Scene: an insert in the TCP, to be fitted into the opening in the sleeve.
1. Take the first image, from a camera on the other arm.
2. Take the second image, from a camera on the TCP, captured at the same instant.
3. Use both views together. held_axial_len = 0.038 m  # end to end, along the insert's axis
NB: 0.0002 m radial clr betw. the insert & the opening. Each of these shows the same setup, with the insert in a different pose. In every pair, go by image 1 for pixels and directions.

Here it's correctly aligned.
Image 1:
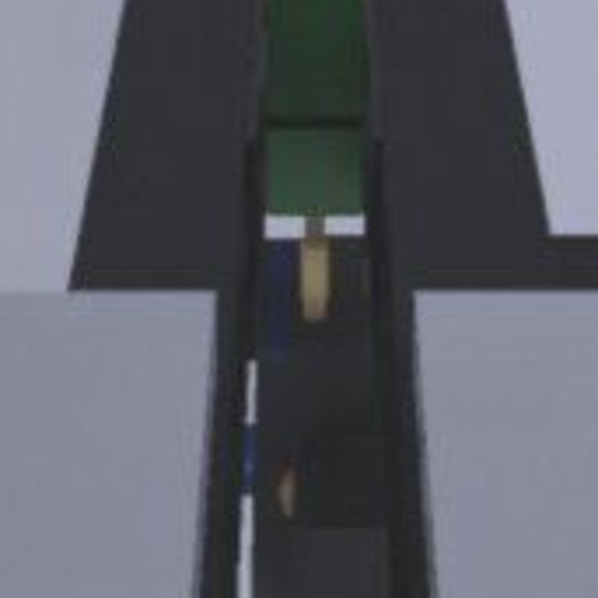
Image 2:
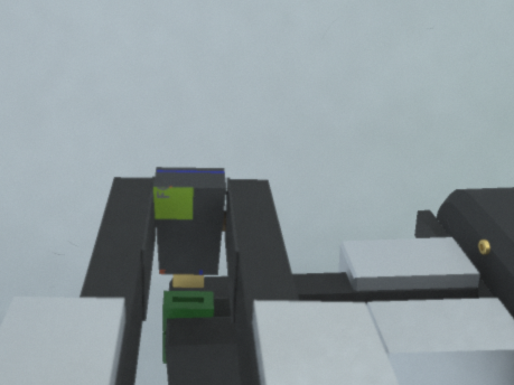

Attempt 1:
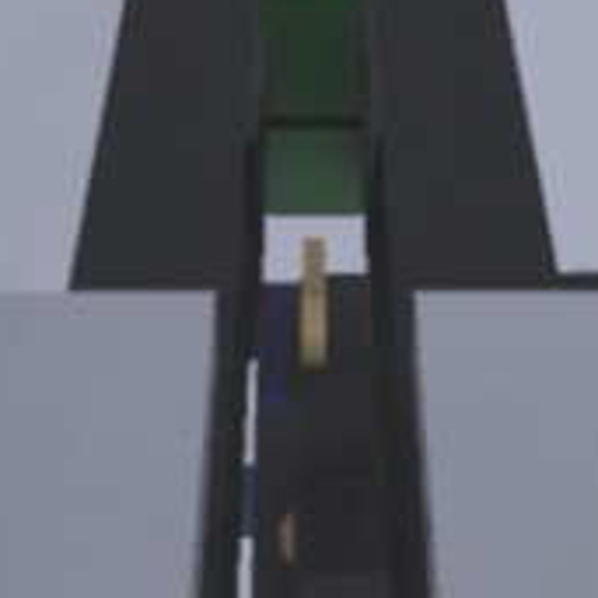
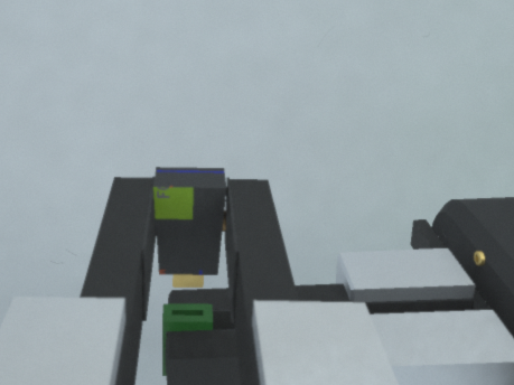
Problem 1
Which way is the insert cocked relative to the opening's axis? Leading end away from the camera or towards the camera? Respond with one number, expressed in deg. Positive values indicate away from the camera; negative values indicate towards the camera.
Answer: 0.2

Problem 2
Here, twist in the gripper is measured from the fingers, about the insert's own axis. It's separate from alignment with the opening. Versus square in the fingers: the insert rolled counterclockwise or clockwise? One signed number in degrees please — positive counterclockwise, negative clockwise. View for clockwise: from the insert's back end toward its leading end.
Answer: 0.5

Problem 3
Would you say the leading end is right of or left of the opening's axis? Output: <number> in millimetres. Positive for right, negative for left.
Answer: -0.1

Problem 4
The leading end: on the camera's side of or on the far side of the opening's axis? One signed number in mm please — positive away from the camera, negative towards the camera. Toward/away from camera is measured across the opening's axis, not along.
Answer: 0.0
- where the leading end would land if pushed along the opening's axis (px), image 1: (313, 169)
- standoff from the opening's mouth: 10.7 mm

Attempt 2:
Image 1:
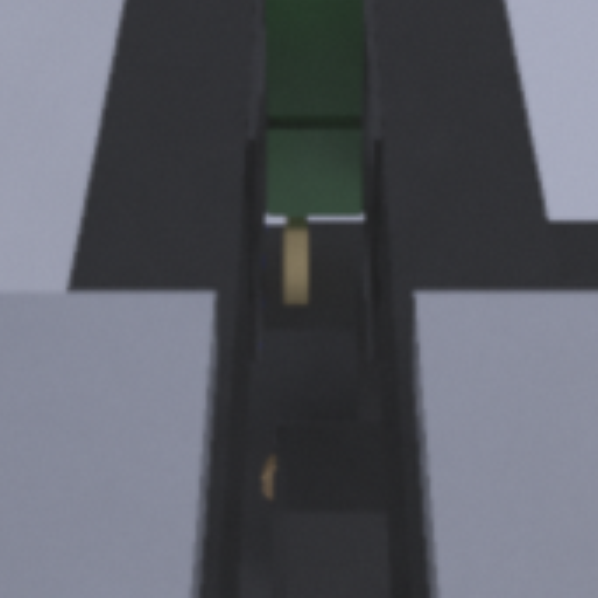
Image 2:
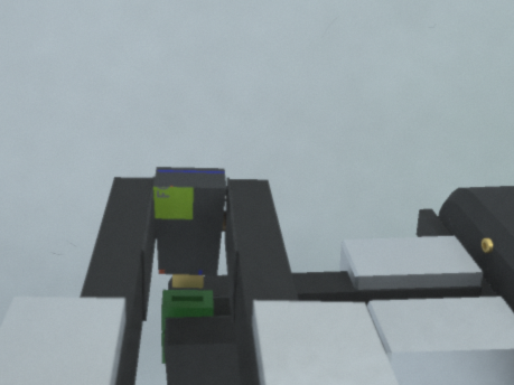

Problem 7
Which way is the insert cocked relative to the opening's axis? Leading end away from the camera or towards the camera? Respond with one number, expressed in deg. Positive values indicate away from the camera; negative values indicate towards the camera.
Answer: 0.5

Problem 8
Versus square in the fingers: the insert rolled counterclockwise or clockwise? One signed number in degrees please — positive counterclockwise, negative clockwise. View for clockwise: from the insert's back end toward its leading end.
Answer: 0.0

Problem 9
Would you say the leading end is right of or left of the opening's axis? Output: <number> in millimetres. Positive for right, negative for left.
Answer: -1.7

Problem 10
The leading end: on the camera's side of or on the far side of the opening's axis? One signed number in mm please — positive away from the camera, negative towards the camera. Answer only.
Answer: 0.0
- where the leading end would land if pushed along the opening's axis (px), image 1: (297, 169)
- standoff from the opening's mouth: 3.7 mm

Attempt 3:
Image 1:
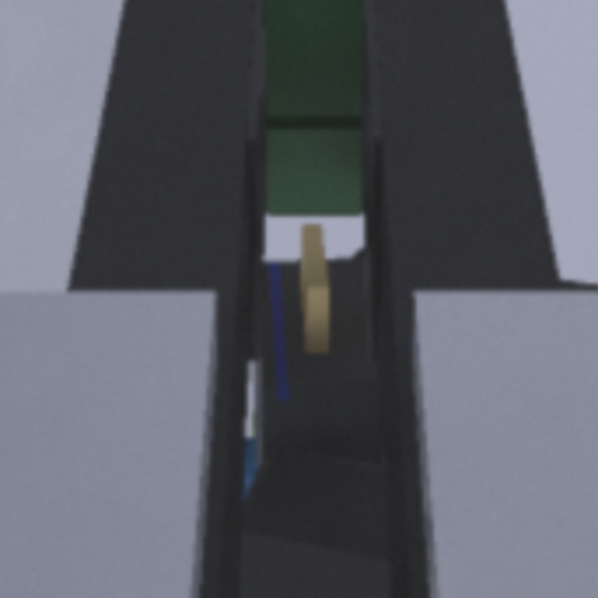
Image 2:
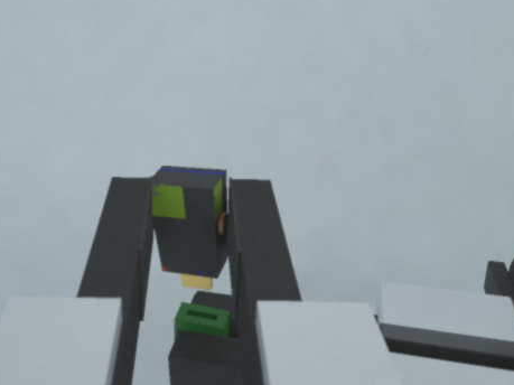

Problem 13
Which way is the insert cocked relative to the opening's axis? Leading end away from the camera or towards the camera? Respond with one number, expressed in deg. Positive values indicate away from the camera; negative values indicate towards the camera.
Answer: -6.0

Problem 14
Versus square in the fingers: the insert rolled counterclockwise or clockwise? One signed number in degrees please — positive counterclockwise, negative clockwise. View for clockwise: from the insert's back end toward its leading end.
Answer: -19.0

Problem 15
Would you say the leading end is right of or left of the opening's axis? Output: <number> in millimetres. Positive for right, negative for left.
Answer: 0.0

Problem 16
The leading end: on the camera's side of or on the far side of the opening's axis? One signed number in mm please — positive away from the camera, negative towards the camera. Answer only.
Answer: 1.7
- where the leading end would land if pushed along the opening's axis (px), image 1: (314, 159)
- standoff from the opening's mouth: 10.8 mm

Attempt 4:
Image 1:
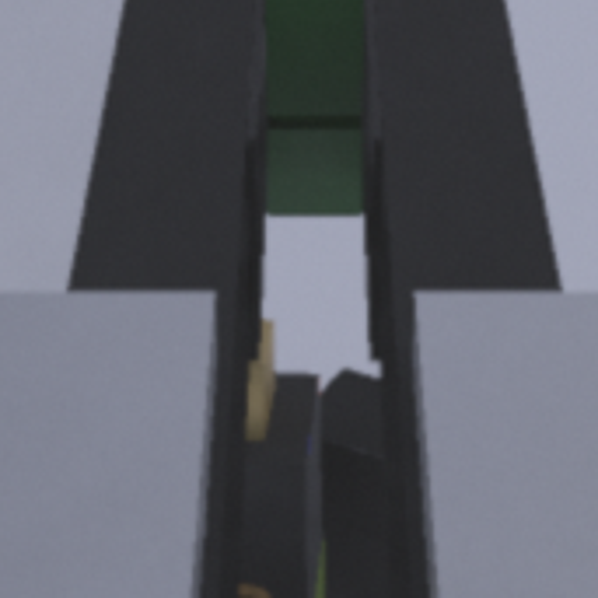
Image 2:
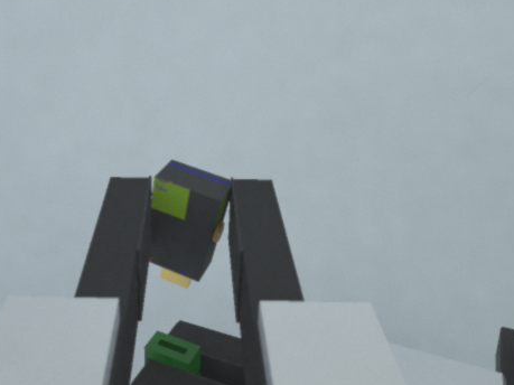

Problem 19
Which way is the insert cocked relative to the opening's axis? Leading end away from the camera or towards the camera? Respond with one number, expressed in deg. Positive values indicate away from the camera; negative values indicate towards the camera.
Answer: 9.3

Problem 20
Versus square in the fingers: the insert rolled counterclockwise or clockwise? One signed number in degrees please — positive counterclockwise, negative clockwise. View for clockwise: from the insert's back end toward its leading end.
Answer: -21.5

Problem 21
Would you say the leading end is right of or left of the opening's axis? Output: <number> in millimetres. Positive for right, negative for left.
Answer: -5.6

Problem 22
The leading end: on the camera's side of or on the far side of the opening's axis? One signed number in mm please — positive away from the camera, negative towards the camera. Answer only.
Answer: 2.2
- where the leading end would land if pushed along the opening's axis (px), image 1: (257, 157)
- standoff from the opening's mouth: 21.1 mm
